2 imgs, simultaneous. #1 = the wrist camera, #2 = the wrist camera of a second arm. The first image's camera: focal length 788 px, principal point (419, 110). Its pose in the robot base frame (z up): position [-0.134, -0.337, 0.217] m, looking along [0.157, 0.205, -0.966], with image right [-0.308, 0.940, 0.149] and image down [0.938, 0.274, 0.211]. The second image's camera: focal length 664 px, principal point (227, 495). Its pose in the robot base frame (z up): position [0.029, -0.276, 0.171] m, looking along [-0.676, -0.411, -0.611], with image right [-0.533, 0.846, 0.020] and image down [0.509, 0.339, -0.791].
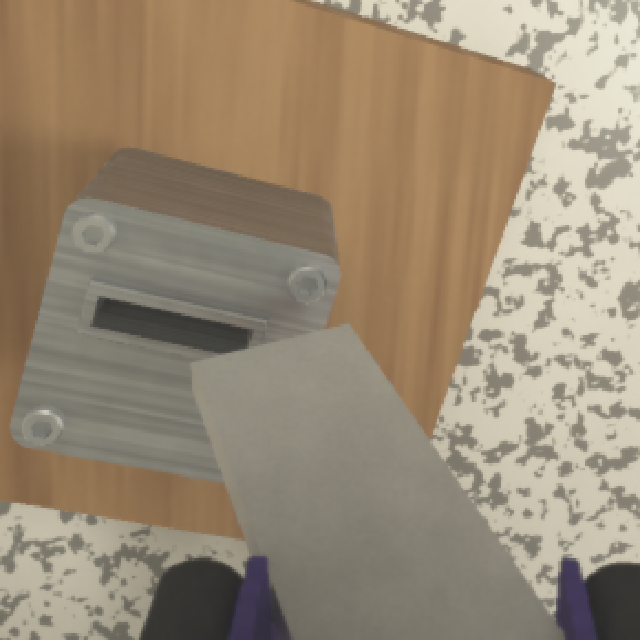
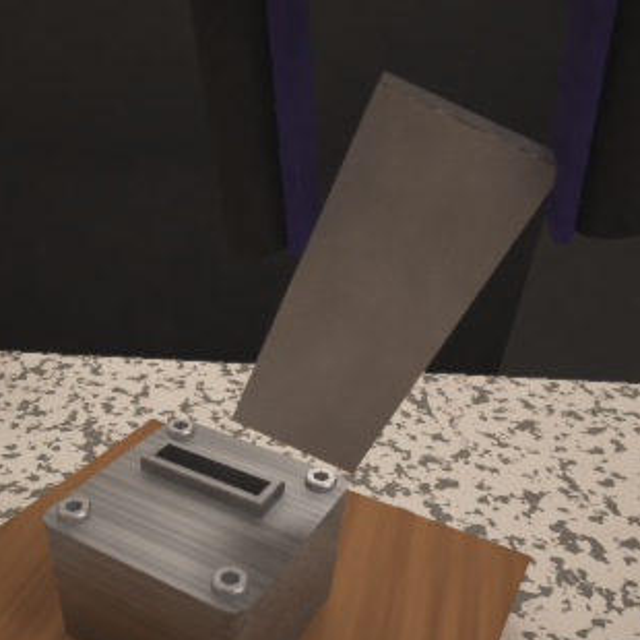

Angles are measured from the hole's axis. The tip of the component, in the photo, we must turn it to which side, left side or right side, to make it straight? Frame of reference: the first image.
right
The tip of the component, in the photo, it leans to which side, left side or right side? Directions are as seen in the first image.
left
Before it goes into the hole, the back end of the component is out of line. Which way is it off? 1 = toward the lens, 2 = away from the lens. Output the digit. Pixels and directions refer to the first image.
2
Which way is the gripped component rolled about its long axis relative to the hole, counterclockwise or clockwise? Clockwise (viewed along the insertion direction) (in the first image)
Counterclockwise
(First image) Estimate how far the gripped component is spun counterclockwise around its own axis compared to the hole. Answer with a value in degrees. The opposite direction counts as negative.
17.3
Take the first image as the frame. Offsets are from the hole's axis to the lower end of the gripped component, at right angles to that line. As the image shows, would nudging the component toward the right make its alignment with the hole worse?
Yes
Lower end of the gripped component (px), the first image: (273, 355)
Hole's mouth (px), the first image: (173, 328)
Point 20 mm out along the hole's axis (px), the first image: (152, 394)
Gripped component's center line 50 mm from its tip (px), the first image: (415, 629)
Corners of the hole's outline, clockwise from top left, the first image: (98, 295), (253, 330), (244, 359), (90, 326)
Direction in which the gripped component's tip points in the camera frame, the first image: [-0.46, -0.33, 0.83]
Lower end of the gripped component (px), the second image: (294, 439)
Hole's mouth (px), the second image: (211, 468)
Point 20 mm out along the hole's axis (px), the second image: (211, 383)
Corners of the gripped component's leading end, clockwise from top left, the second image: (237, 404), (355, 457), (351, 475), (230, 420)
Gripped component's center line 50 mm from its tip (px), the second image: (427, 200)
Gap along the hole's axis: 10.5 mm
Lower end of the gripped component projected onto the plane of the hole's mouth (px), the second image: (290, 482)
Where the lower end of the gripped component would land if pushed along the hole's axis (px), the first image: (275, 323)
